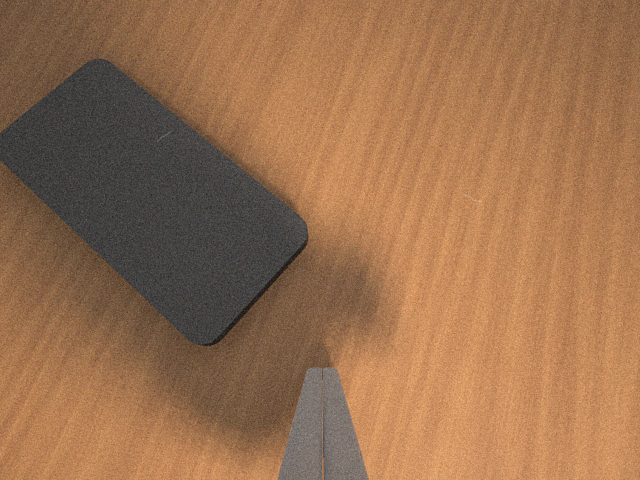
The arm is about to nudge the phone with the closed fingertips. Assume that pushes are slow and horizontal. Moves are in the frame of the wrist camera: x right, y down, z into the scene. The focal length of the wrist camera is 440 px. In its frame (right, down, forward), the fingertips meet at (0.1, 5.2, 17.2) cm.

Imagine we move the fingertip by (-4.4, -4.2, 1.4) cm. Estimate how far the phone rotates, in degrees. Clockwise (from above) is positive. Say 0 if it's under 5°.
0

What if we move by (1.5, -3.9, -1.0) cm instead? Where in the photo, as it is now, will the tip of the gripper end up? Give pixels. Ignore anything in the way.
(363, 274)
